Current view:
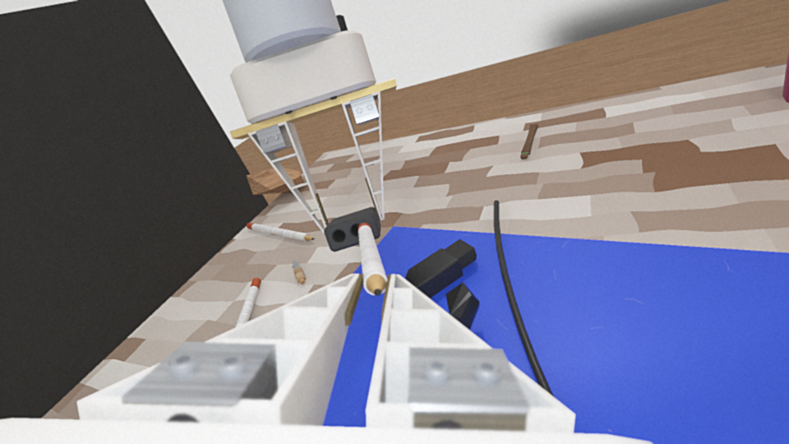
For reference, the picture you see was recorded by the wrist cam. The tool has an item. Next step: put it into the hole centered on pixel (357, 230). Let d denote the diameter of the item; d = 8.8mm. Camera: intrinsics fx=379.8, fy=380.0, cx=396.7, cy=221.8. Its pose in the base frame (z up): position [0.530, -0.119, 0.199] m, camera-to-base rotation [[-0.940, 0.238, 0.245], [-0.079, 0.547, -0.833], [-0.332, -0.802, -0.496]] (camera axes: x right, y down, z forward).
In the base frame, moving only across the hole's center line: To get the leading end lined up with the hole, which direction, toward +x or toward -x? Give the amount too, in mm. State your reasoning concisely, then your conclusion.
Move to the right ≈ -5.4 mm, along [-0.93, -0.11, -0.35]
Move toward the bottom of the picture ≈ 2.4 mm, along [0.27, 0.40, -0.87]
x: -5.4 × -0.93 + 2.4 × 0.27 = 5.7 mm
So: +x, 5.7 mm

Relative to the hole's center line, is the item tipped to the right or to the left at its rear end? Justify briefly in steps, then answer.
Leading end at (364, 228)
50 mm back along its center line: (367, 241)
If it were straight, that would be at (360, 244)
The difference has a component of 6.7 px to the right
At about 1.72 px/mm, that's 6.7 / 1.72 = 3.9 mm
Its rear end leans asin(3.9 / 50) = 4° that way, so its leading end points to the left
So: Right

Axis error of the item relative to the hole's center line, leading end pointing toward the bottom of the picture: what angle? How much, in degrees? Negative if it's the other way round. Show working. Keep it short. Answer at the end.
Leading end at (364, 228)
50 mm back along its center line: (367, 241)
If it were straight, that would be at (360, 244)
The difference has a component of 2.5 px toward the top of the picture
At about 1.68 px/mm, that's 2.5 / 1.68 = 1.5 mm
Its rear end leans asin(1.5 / 50) = 2° that way, so its leading end points toward the bottom of the picture
So: 2

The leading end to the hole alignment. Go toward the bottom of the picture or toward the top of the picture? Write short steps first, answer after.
Leading end at (364, 228), hole at (357, 230)
Gap along the axis ≈ 5.2 mm
Pushed straight in, it lands at (364, 227)
Its miss has a component of 3.3 px toward the top of the picture
Scale that way ≈ 1.36 px/mm
Offset = 3.3 / 1.36 = 2.4 mm
So: Down

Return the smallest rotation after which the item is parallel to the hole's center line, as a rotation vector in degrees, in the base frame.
[0, 2, -5]

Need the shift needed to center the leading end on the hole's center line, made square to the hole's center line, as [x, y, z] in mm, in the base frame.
[5.7, 1.6, -0.2]

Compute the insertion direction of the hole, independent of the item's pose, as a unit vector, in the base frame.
[0.24, -0.91, -0.34]
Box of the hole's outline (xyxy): [350, 224, 363, 237]
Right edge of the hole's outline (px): (363, 230)
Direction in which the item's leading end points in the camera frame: [-0.12, -0.13, 0.98]
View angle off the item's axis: 9 deg
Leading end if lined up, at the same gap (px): (356, 231)
